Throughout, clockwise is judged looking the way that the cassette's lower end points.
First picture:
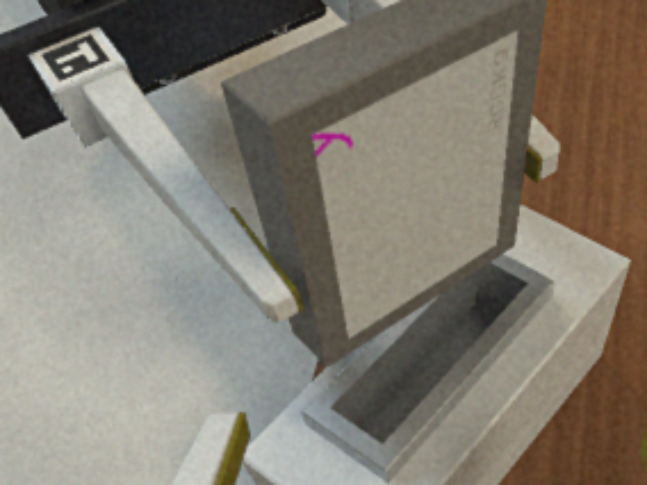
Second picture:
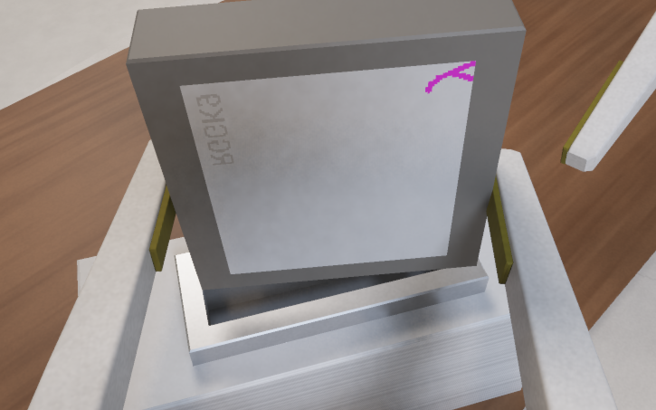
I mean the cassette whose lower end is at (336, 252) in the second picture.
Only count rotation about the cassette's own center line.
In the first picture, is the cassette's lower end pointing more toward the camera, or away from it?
away
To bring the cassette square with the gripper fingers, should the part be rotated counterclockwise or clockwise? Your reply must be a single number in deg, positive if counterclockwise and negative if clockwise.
-6
